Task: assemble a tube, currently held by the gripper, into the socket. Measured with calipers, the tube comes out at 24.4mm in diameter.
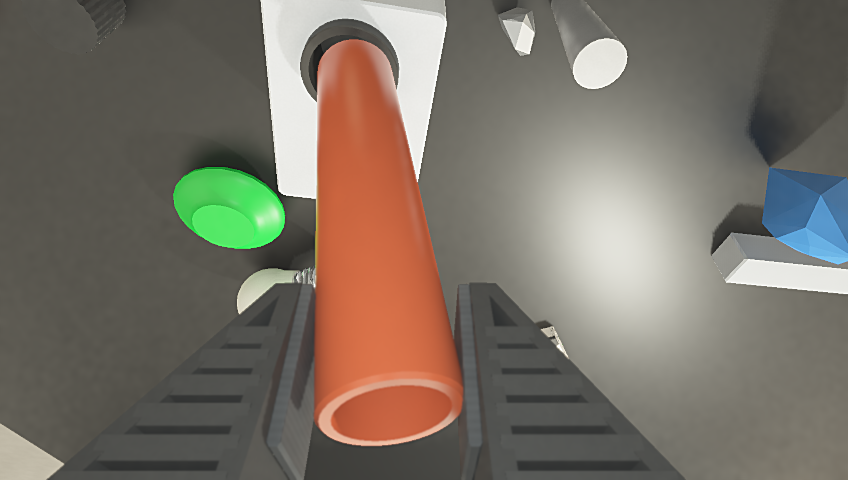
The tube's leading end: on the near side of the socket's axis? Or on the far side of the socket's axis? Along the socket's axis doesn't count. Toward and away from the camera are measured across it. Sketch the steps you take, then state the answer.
Tip at (355, 76), socket at (349, 75)
Gap along the axis ≈ 9.7 mm
Pushed straight in, it lands at (358, 63)
Its miss has a component of 14.5 px to the near side
Scale that way ≈ 2.67 px/mm
Offset = 14.5 / 2.67 = 5.4 mm
Final answer: Near side
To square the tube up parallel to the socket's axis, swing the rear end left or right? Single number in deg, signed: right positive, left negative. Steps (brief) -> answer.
Tip at (355, 76)
50 mm back along its center line: (365, 166)
If it were straight, that would be at (335, 170)
The difference has a component of 27.9 px right
At about 3.96 px/mm, that's 27.9 / 3.96 = 7.0 mm
Its rear end leans asin(7.0 / 50) = 8° that way, so its tip points left
Final answer: -8
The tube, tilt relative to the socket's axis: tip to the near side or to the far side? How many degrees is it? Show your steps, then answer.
Tip at (355, 76)
50 mm back along its center line: (365, 166)
If it were straight, that would be at (335, 170)
The difference has a component of 9.0 px to the near side
At about 3.07 px/mm, that's 9.0 / 3.07 = 2.9 mm
Its rear end leans asin(2.9 / 50) = 3° that way, so its tip points to the far side
Final answer: 3° to the far side
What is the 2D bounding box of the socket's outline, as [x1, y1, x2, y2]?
[308, 34, 390, 111]
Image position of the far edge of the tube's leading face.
(348, 109)
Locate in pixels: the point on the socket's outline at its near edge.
(357, 36)
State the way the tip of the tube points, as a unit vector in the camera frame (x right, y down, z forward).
[-0.15, -0.70, 0.69]
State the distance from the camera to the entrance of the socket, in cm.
17.7 cm
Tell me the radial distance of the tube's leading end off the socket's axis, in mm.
5.8
